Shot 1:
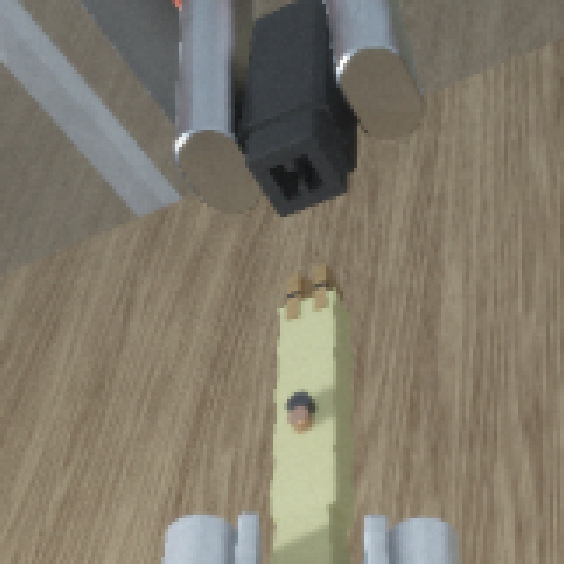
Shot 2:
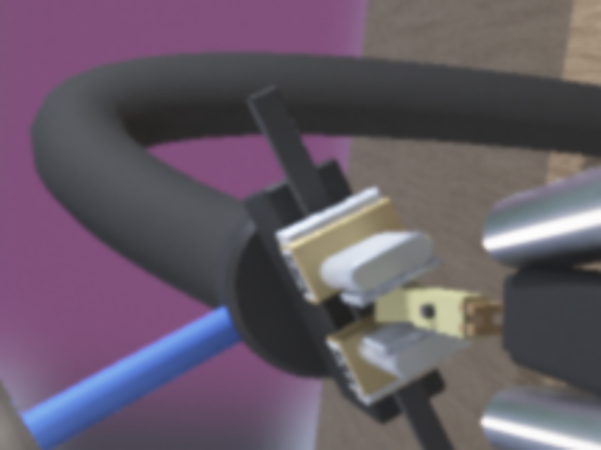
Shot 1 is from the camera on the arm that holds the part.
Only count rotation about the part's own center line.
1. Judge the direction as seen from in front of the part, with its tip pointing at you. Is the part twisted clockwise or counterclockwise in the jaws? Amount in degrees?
clockwise, 26°
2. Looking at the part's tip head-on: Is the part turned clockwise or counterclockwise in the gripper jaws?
clockwise
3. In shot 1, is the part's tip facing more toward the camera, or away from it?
away
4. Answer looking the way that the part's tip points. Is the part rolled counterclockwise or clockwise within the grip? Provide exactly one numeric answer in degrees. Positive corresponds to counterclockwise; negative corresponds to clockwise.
26
